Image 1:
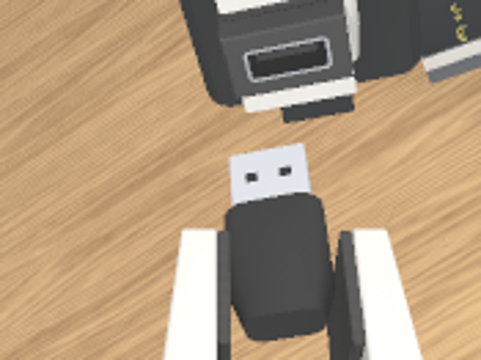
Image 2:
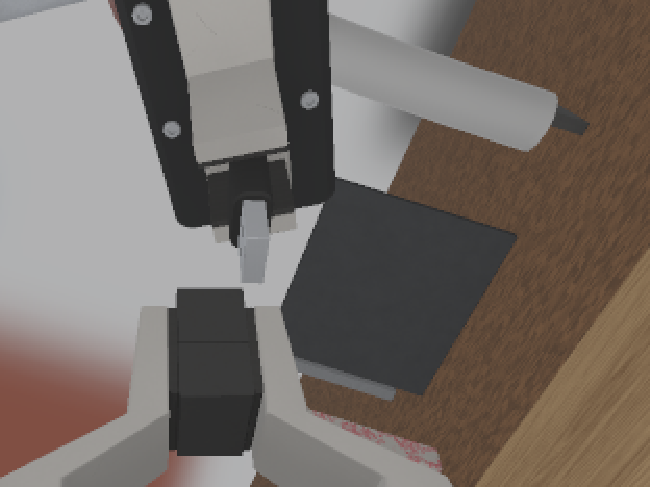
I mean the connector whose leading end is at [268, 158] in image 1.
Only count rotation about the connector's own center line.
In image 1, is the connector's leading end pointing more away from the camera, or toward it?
Away
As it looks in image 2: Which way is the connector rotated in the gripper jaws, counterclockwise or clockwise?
Clockwise
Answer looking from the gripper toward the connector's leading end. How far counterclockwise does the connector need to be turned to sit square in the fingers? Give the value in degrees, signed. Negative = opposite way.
-13
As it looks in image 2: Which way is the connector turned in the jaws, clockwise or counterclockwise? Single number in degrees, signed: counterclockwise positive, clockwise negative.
-13
